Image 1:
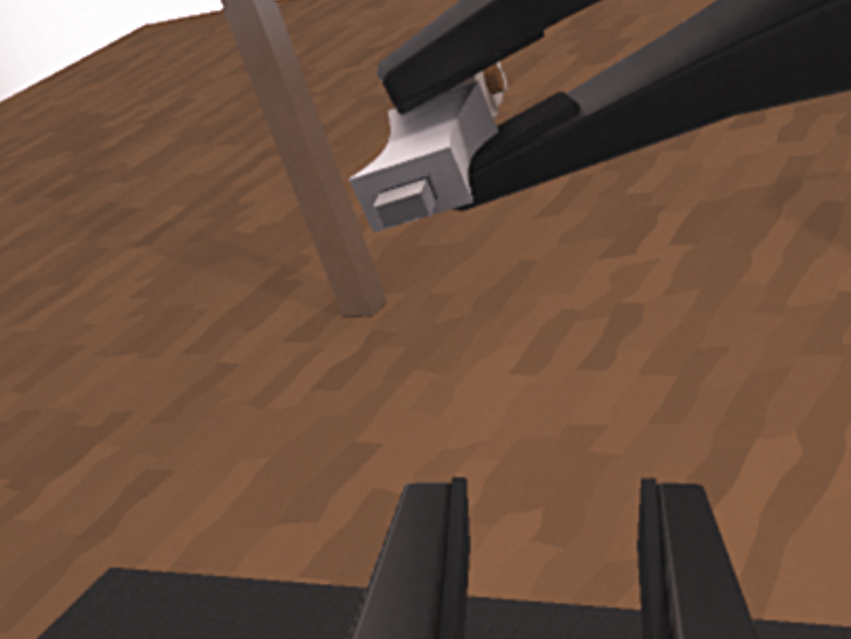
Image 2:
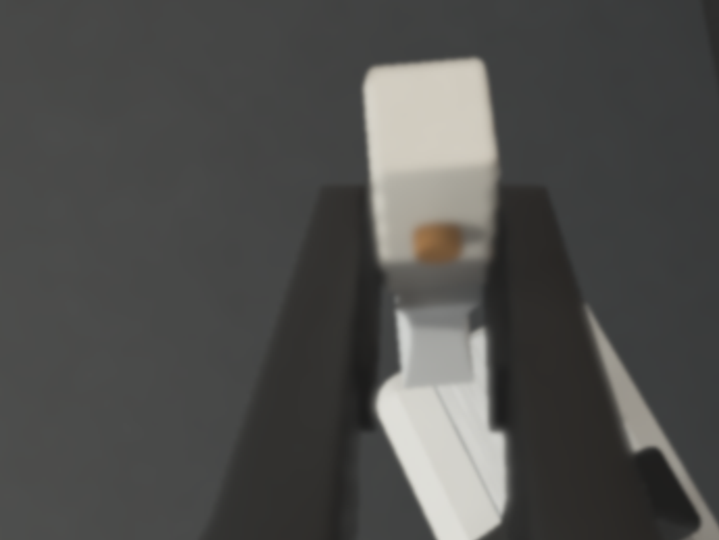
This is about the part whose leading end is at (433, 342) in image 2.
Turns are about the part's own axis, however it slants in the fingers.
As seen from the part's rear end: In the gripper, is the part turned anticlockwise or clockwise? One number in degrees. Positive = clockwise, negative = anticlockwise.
-6
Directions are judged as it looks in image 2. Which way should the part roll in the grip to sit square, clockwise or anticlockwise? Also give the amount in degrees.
Clockwise, 6°
